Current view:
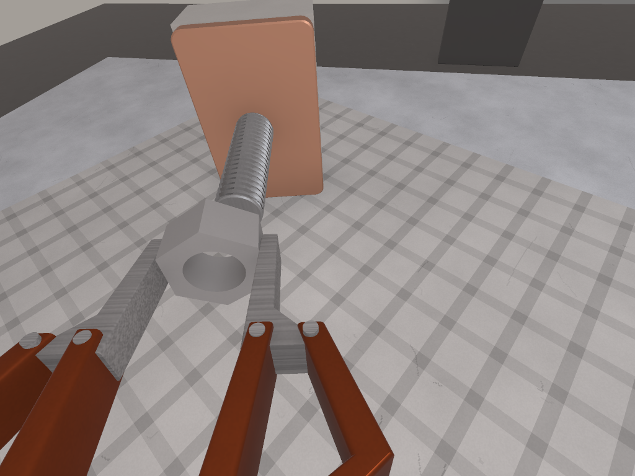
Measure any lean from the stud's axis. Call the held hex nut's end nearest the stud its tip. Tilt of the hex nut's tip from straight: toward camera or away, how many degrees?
Away, 7°
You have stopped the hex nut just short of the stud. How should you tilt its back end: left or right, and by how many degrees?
Left, 3°
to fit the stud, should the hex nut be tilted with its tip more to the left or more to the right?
right
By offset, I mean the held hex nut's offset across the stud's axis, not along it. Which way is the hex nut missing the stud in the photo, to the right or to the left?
It's missing it to the left.
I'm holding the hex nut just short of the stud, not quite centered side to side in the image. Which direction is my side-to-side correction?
Rightward.
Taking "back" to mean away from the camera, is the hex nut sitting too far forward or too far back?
too far back
